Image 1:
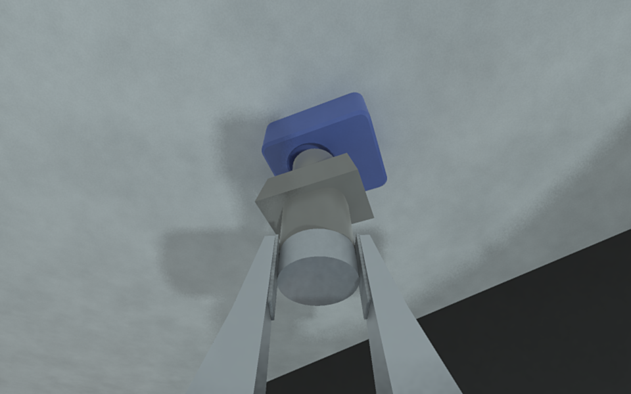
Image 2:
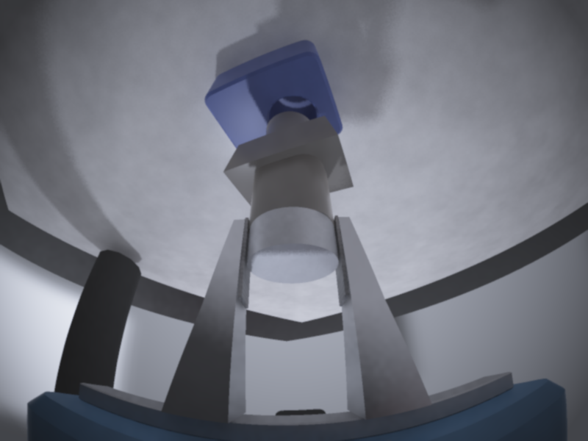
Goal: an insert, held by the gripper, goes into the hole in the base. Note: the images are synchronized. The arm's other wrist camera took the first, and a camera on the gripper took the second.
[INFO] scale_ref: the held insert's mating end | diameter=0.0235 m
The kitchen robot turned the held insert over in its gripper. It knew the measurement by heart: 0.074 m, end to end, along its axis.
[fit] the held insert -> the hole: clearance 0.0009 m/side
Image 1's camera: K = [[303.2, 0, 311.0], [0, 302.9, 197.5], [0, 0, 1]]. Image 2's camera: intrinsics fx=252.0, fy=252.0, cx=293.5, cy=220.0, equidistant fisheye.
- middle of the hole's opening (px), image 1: (311, 164)
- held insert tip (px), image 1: (314, 166)
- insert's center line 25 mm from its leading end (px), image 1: (315, 195)
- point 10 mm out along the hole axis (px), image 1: (311, 174)
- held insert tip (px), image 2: (289, 130)
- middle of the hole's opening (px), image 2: (293, 118)
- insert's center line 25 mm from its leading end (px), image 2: (290, 162)
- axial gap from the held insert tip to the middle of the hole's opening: 7 mm
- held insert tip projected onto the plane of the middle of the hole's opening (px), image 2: (289, 122)
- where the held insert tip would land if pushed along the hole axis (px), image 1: (314, 159)
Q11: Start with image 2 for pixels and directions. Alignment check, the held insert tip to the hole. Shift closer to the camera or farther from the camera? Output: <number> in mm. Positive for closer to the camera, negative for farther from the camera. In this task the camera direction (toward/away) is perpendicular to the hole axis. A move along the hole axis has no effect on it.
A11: 3
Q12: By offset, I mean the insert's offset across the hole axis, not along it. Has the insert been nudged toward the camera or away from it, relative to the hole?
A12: Away from it
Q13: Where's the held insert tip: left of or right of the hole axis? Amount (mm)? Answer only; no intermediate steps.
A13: 2 mm left
